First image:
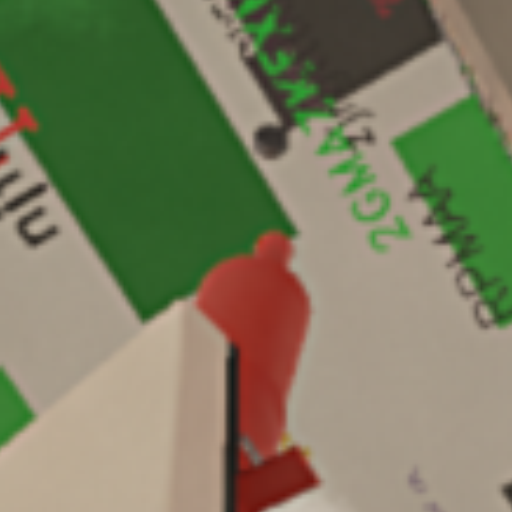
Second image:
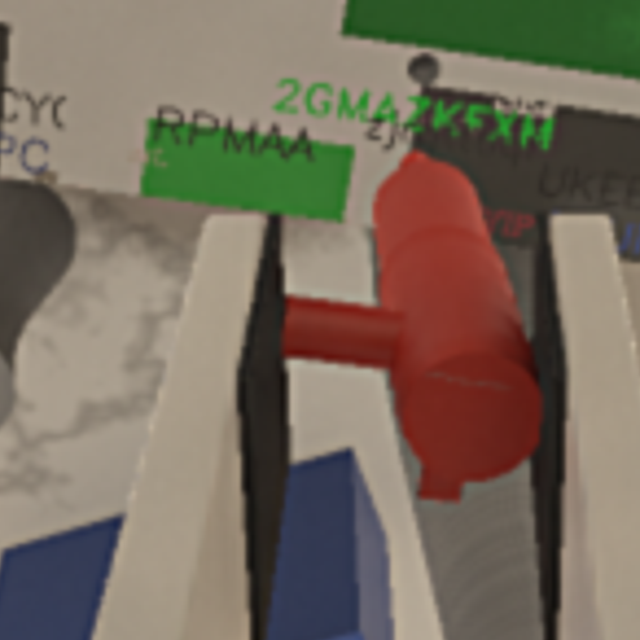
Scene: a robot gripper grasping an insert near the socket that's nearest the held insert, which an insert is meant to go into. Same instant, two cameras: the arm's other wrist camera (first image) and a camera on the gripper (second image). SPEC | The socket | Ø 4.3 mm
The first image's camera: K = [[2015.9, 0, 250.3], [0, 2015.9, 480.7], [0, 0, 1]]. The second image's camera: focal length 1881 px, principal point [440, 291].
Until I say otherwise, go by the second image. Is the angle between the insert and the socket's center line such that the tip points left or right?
left

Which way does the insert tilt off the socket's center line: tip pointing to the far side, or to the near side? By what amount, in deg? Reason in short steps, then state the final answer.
If it were straight, the insert would be seen about 24° from end-on
It's seen about 17° from end-on
Its back end leans 24 - 17 = 7° to the near side, so its tip points to the far side
Answer: 7° to the far side

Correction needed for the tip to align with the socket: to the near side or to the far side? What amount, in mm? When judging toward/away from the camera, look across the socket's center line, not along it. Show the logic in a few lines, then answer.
The second image: tip at [415, 167], socket at [424, 69]
The first image: tip at [275, 249], socket at [270, 141]
Let g be the gap along the axis, d the offset away from the second image's camera, and s the offset to the right in the second image
s ≈ -2.8 mm
In the second image it looks 10.4 mm out along the axis: 0.35 g + 0.94 d + 0.02 s = 10.4
In the first image it looks 10.5 mm out along the axis: 0.24 g - 0.79 d - 0.56 s = 10.5
Solving: g = 33.2 mm, d = -1.2 mm
Answer: 1.2 mm to the far side

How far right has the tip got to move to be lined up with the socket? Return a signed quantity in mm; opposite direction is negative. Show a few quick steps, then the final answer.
Tip at [415, 167], socket at [424, 69]
Gap along the axis ≈ 33.2 mm
Pushed straight in, it lands at [401, 62]
Its miss has a component of 22.6 px left
Scale that way ≈ 7.96 px/mm
Offset = 22.6 / 7.96 = 2.8 mm
Answer: 2.8
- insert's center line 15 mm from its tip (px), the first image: [254, 306]
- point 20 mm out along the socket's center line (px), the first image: [266, 187]
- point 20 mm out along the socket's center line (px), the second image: [434, 129]
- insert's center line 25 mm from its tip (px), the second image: [431, 239]
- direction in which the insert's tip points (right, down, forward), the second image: [-0.08, -0.34, 0.94]
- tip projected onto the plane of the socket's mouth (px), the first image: [282, 166]
